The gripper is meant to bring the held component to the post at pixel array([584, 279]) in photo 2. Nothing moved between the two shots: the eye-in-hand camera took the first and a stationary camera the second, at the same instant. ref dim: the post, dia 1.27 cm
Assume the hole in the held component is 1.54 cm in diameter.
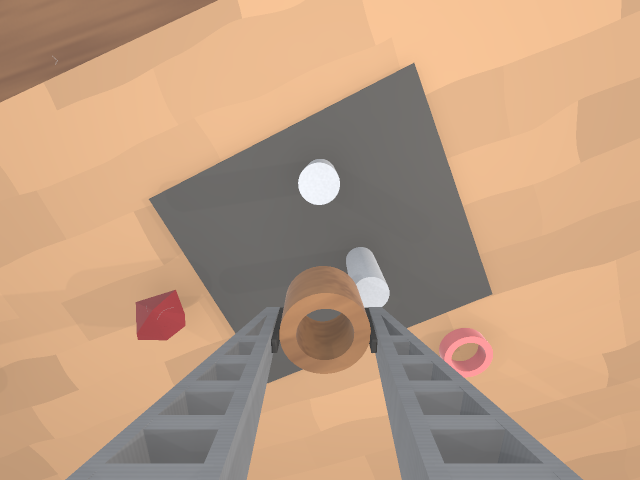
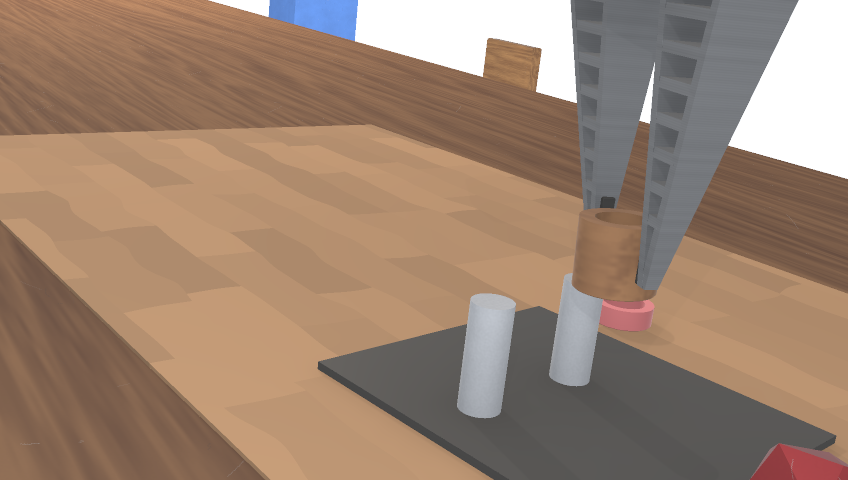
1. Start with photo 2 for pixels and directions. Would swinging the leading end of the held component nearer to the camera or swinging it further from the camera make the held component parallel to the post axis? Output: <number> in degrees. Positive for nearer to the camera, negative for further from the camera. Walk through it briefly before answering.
If it were straight, the held component would be seen about 72° from end-on
It's seen about 73° from end-on
Its back end leans 73 - 72 = 1° further from the camera, so its leading end points nearer to the camera
Answer: -1
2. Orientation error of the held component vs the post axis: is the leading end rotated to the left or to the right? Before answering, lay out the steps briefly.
Leading end at [613, 288]
20 mm back along its center line: [621, 221]
If it were straight, that would be at [625, 221]
The difference has a component of 3.2 px to the left
At about 3.61 px/mm, that's 3.2 / 3.61 = 0.9 mm
Its back end leans asin(0.9 / 20) = 3° that way, so its leading end points to the right
Answer: right
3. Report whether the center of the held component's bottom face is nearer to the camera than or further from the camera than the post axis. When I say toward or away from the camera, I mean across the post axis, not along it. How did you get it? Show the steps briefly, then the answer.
Photo 2: leading end at [613, 288], post at [584, 279]
Photo 1: leading end at [322, 300], post at [370, 294]
Let g be the gap along the axis, d the offset away from photo 2's camera, and s the offset to the right in photo 2
s ≈ 8.6 mm
In photo 2 it looks -1.0 mm out along the axis: 0.95 g + 0.3 d = -1.0
In photo 1 it looks -15.6 mm across the axis (right is positive): 0.67 d - 0.75 s = -15.6
Solving: g = 3.3 mm, d = -13.7 mm
Answer: nearer
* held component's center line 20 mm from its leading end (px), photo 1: [325, 333]
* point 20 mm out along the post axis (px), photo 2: [595, 216]
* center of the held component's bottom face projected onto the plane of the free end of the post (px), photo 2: [611, 299]
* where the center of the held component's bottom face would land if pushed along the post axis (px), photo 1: [322, 295]
